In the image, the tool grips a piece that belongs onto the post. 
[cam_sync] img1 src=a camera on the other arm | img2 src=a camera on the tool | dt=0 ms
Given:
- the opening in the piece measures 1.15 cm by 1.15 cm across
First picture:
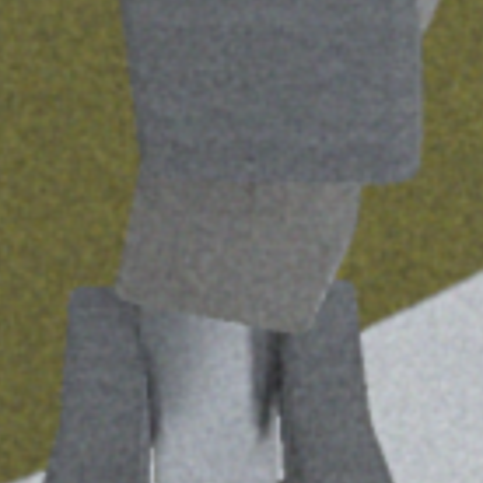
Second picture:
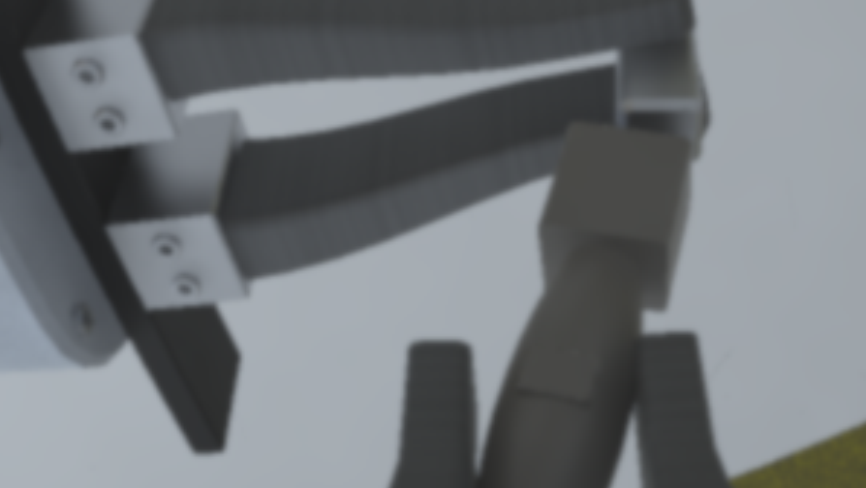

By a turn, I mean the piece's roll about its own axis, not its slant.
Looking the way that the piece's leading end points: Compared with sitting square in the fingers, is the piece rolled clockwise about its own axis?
no
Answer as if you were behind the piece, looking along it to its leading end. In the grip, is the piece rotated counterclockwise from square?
yes
